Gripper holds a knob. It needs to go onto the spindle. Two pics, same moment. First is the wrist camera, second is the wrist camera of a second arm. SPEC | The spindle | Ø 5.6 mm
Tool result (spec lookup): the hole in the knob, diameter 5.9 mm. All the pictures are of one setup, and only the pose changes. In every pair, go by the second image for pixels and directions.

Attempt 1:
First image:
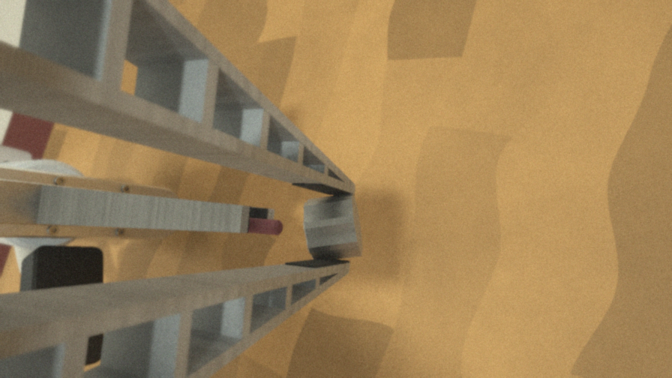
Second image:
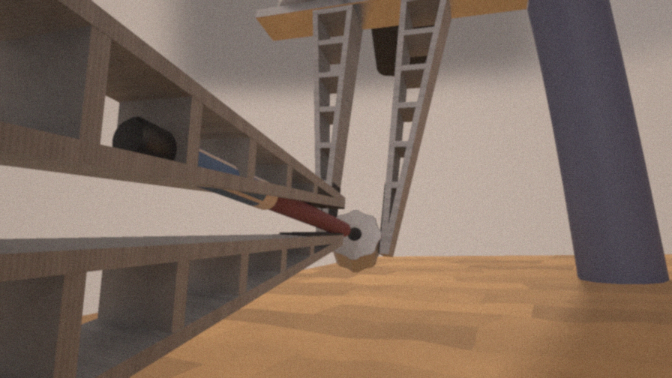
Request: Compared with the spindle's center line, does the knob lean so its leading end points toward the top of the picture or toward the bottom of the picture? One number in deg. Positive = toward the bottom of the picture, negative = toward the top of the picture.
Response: -19.3
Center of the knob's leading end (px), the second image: [354, 234]

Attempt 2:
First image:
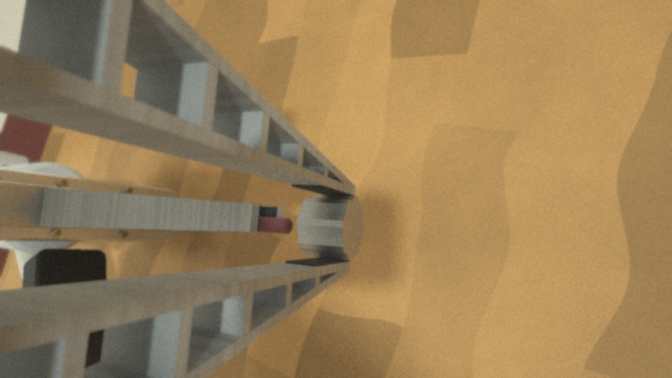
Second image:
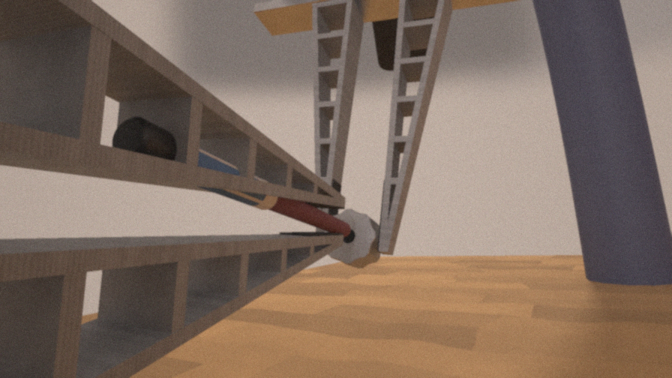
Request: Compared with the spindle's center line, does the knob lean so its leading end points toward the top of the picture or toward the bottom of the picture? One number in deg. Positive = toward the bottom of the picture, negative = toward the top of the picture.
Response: -2.6
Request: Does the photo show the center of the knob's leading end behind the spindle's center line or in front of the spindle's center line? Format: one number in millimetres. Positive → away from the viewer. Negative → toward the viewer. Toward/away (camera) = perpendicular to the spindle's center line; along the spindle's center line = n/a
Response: +0.3
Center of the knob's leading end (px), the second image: [348, 235]

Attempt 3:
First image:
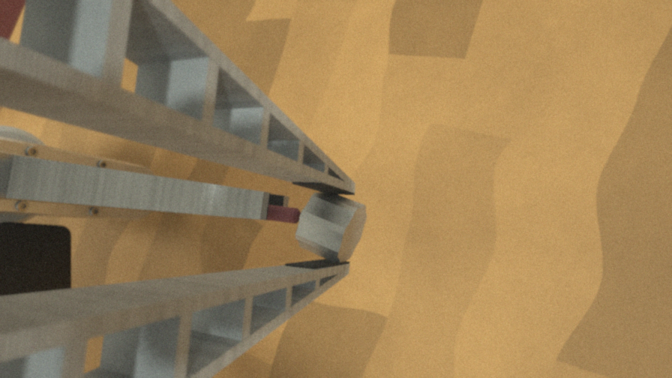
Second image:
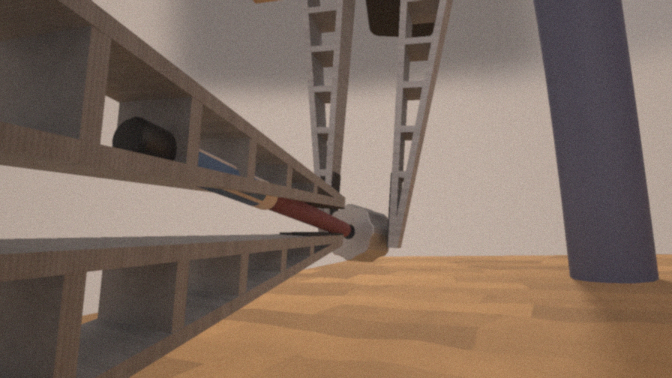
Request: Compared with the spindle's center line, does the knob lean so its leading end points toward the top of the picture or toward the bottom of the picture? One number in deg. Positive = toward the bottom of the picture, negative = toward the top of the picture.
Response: +6.8
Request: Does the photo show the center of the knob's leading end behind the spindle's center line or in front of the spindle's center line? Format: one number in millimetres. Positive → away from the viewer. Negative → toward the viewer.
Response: -0.1
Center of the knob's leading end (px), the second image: [348, 231]
